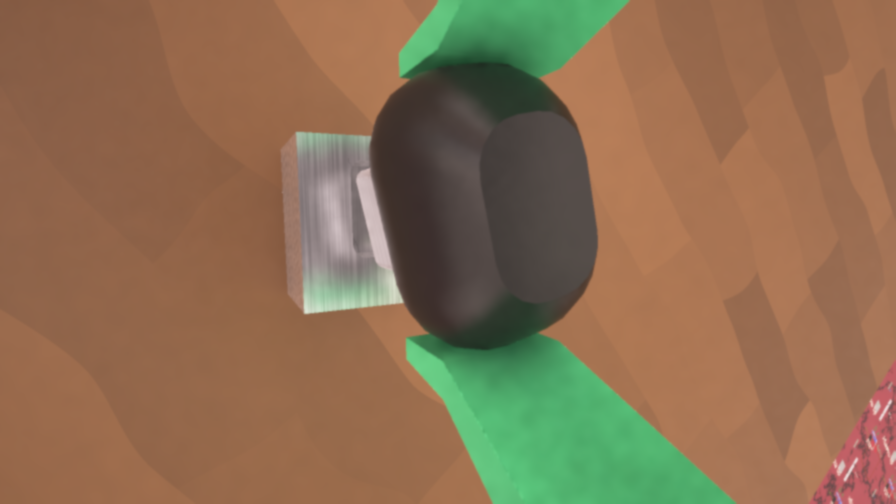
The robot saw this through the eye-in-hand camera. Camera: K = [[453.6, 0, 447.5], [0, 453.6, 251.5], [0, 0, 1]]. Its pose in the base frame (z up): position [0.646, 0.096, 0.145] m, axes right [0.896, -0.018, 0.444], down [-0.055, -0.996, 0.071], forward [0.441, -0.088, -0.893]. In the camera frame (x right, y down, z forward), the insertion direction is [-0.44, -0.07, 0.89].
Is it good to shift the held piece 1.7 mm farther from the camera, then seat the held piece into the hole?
Not yet. Turn the held piece 12.0° clockwise, as seen from its tail end. Then make that move, and slide it straight in.

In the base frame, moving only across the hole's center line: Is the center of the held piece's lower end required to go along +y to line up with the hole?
yes

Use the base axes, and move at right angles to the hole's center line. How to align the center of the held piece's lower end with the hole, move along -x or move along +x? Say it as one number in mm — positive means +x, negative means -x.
1.7

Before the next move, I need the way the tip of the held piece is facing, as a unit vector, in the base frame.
[0.00, 0.00, -1.00]

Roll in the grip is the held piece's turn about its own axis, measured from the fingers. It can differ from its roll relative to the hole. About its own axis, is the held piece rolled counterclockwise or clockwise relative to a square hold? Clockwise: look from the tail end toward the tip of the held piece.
counterclockwise

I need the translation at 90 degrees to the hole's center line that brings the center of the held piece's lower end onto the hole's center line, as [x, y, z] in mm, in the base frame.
[1.7, 0.6, 0.0]
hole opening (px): (398, 208)
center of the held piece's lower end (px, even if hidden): (409, 210)
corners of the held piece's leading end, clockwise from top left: (355, 174), (440, 157), (457, 242), (377, 266)
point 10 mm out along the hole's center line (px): (412, 208)
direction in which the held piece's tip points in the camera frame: [-0.45, -0.08, 0.89]

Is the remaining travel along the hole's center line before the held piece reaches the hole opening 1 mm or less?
no
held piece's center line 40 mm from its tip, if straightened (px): (503, 208)
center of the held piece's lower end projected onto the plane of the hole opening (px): (392, 211)
